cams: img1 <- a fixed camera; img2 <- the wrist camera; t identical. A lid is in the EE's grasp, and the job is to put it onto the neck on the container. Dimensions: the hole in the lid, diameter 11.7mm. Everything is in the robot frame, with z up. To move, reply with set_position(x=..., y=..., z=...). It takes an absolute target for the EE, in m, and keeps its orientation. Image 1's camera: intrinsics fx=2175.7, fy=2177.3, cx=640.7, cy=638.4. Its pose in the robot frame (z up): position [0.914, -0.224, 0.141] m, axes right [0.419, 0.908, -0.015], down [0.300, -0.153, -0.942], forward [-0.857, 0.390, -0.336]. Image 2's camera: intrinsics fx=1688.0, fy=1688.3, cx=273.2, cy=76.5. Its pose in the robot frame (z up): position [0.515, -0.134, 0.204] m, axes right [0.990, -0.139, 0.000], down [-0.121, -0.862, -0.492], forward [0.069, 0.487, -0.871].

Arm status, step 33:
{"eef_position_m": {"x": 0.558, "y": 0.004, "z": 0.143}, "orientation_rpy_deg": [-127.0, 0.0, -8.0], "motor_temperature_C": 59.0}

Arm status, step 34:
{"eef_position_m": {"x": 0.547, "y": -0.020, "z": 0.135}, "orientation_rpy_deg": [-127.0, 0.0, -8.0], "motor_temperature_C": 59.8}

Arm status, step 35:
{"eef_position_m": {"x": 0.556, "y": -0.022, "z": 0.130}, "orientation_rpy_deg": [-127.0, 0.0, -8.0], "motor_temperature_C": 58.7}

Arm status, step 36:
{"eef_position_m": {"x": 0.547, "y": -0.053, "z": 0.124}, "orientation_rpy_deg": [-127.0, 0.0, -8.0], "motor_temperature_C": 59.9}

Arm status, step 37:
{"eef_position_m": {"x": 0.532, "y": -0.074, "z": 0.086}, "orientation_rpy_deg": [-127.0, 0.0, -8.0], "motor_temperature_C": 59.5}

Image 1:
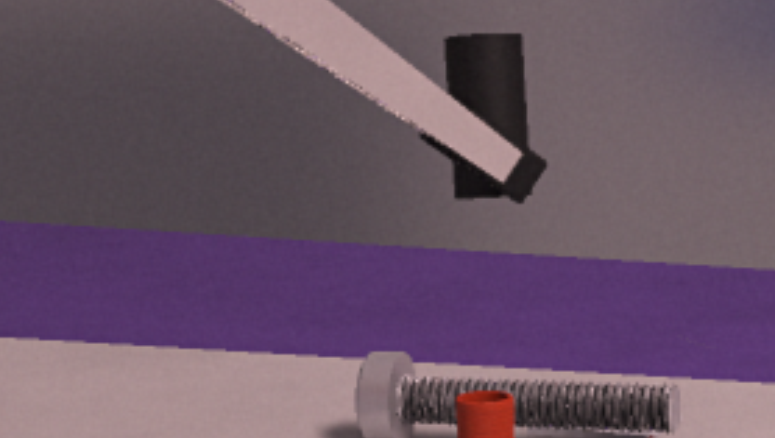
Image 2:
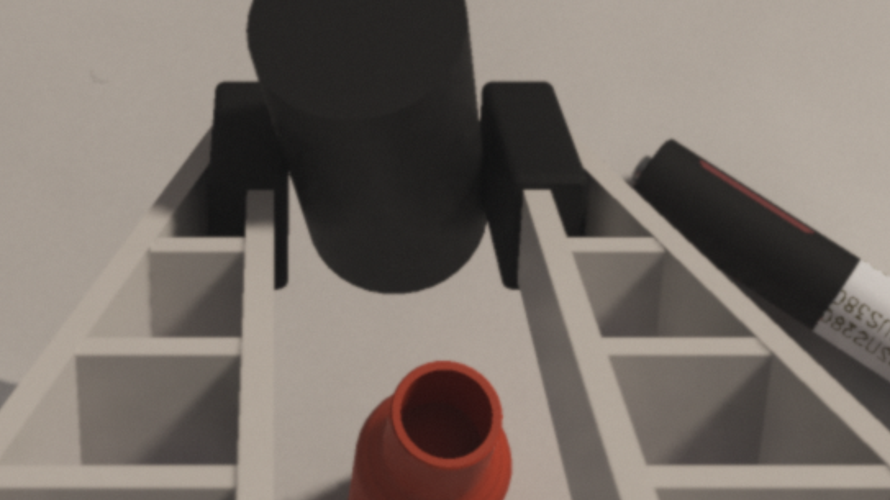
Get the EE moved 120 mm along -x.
set_position(x=0.412, y=-0.074, z=0.086)

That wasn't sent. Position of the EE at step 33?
{"x": 0.558, "y": 0.004, "z": 0.143}
